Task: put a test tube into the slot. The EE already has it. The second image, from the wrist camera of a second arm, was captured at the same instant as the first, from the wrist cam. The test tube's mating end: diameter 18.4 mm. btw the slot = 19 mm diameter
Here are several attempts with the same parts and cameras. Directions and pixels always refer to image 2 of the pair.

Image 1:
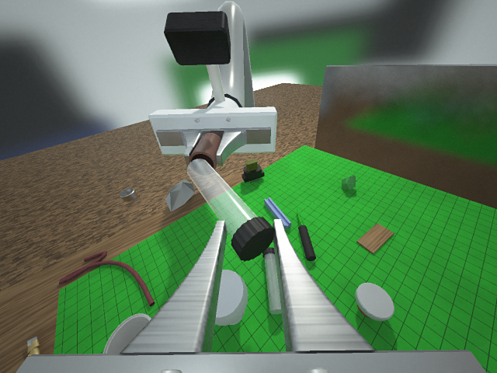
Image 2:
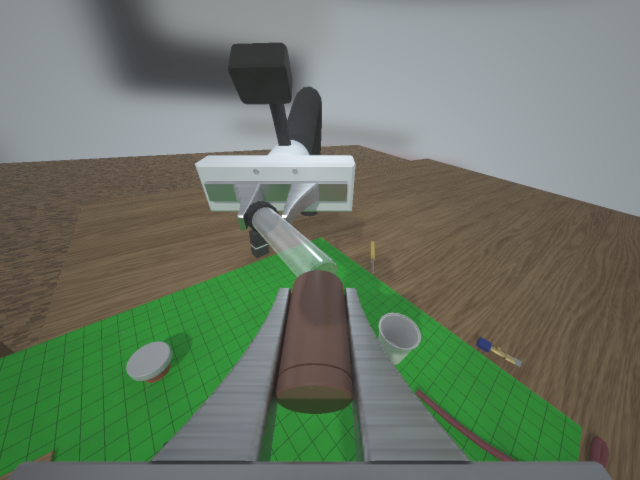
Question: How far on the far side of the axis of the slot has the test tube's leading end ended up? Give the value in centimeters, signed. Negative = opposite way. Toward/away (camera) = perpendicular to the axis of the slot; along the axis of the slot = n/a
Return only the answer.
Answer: 0.01
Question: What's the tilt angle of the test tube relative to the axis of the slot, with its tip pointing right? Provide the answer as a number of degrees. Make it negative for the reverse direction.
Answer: 34
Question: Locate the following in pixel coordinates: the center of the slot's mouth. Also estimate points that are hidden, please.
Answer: (318, 287)
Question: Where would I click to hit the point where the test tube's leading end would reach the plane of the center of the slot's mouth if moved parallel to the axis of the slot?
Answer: (323, 288)

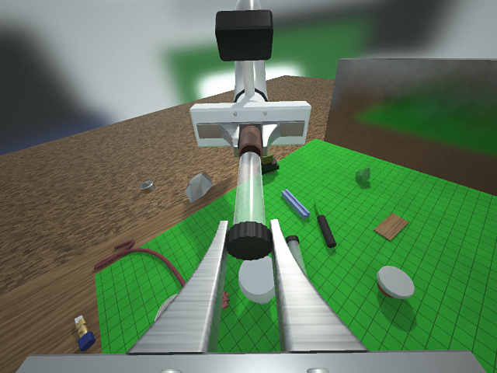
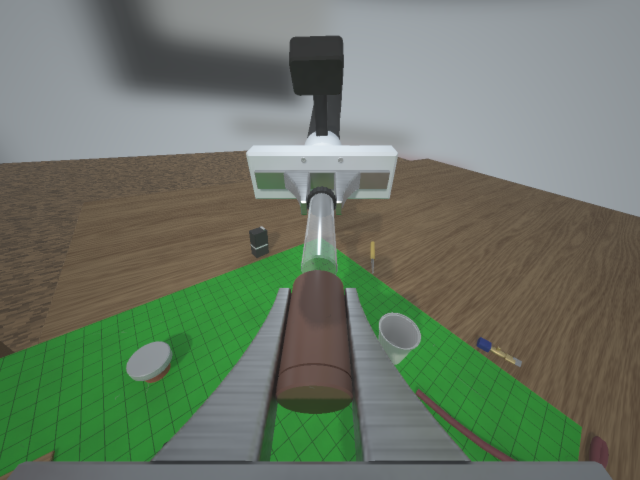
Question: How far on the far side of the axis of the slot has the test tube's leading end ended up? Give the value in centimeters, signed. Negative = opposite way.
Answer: 0.00
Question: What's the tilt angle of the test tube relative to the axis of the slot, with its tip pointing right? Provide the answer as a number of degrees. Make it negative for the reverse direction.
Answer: 0
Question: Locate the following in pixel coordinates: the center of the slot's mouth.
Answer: (318, 287)
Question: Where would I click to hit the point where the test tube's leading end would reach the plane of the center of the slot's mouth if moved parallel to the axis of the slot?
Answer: (318, 287)

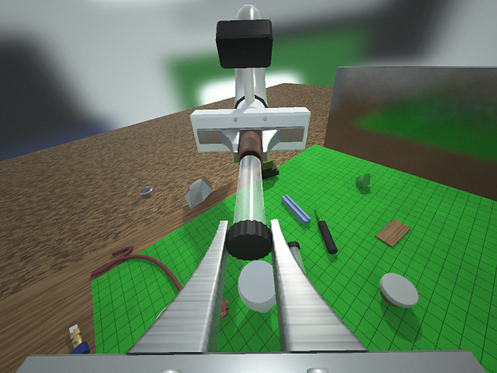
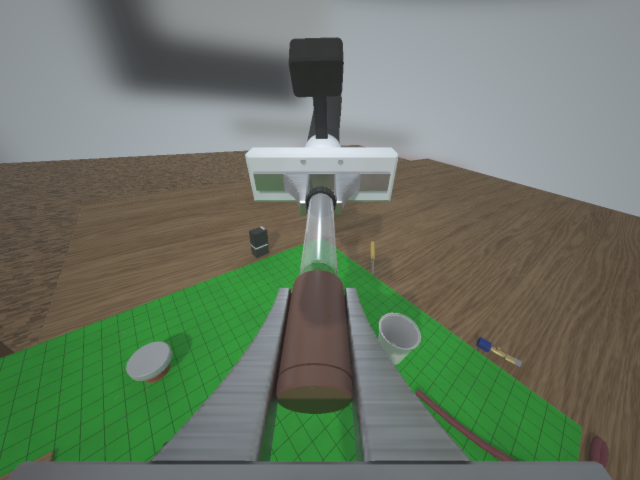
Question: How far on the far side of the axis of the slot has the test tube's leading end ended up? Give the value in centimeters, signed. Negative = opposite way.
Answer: 0.00
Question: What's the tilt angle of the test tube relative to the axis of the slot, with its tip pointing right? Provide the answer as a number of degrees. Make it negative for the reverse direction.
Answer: 0
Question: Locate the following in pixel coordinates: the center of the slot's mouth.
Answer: (318, 287)
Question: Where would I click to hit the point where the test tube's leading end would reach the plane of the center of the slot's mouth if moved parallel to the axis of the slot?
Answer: (318, 287)

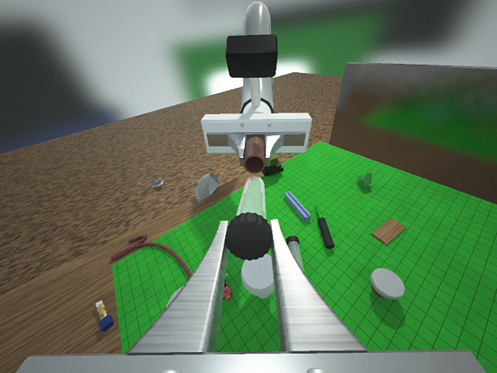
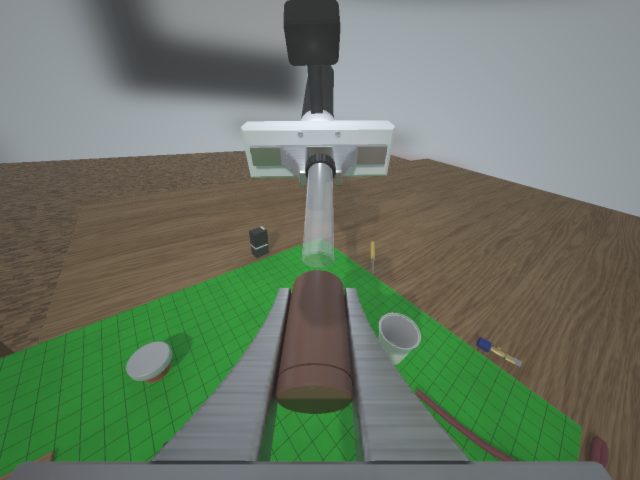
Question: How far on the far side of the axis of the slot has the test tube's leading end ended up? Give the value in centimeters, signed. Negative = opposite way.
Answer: 0.65
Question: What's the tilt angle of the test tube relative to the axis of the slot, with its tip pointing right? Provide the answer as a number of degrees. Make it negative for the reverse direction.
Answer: 1
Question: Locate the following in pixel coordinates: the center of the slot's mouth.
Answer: (318, 287)
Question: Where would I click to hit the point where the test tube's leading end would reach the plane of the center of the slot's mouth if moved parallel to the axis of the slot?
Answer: (316, 297)
